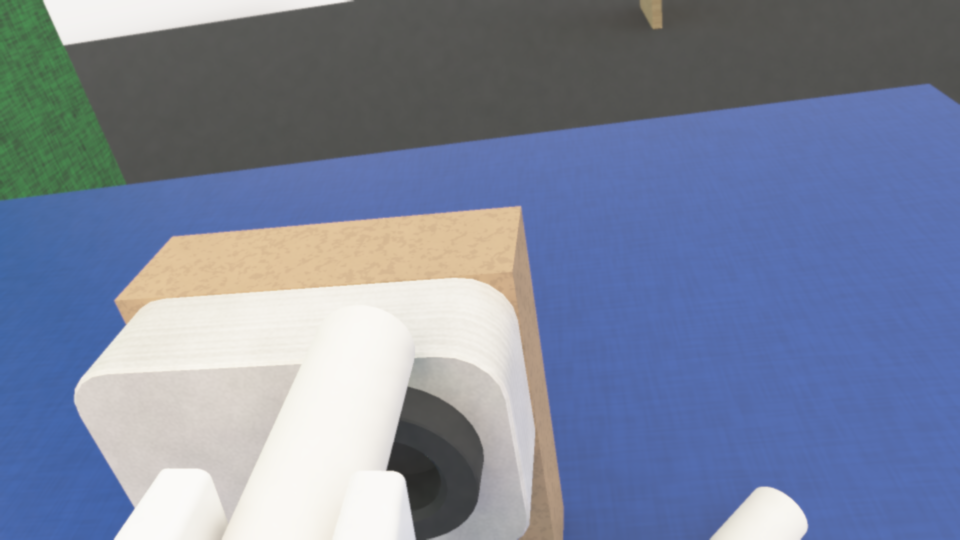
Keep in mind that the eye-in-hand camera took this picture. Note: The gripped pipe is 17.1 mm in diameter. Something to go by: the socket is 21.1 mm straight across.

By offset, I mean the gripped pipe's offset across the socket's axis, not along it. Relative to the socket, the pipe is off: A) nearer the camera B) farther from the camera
A
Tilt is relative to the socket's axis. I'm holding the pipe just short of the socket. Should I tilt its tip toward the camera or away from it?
Toward the camera.
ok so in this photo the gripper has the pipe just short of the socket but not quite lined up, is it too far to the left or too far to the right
too far to the left
